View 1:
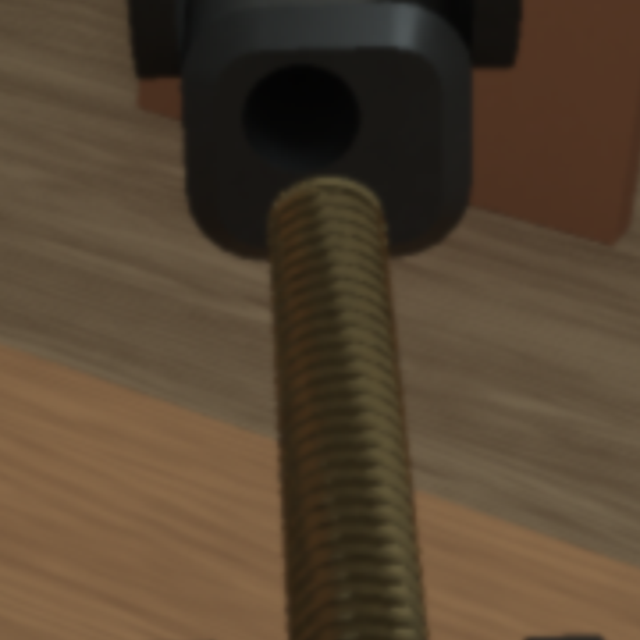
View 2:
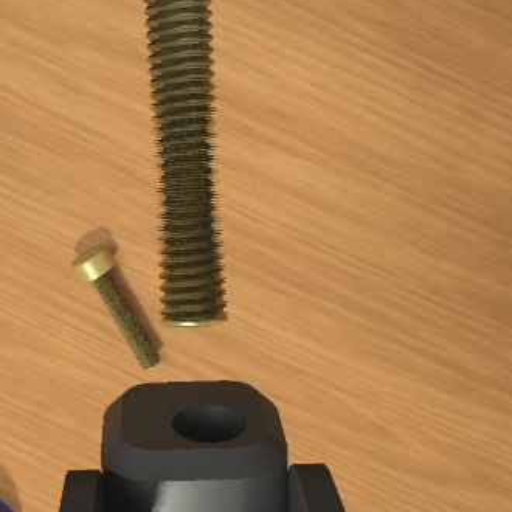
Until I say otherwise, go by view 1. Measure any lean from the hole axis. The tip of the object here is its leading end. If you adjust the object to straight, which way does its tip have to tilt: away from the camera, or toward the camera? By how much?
Away from the camera, 16 degrees
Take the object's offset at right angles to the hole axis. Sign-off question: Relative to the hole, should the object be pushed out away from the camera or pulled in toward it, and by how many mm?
In toward the camera, 2.2 mm
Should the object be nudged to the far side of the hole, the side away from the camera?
No
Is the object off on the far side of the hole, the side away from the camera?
Yes
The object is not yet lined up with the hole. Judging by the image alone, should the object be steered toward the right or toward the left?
Toward the left
